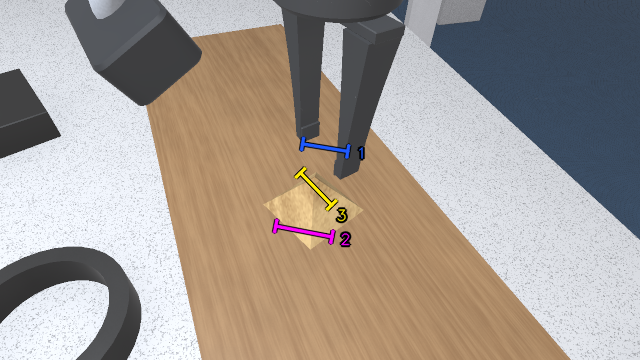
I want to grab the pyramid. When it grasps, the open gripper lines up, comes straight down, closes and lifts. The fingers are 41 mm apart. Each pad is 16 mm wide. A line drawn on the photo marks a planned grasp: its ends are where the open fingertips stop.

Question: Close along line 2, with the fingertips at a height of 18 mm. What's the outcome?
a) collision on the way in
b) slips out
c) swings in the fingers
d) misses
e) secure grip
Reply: d
